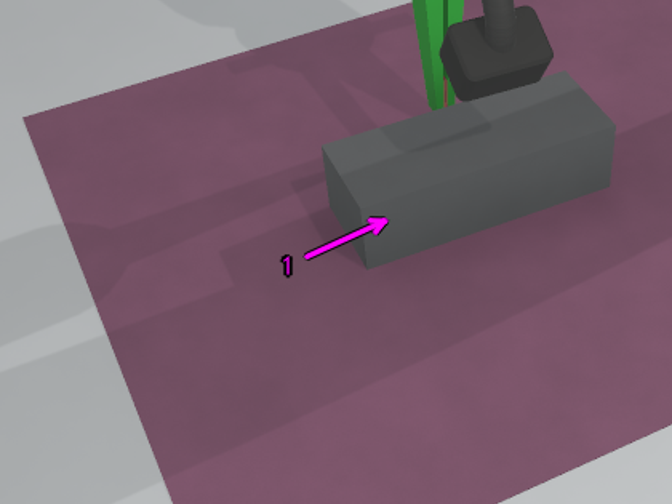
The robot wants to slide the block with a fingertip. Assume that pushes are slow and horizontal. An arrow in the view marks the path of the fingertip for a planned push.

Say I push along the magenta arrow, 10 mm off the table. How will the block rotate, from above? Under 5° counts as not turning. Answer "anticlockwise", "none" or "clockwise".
none
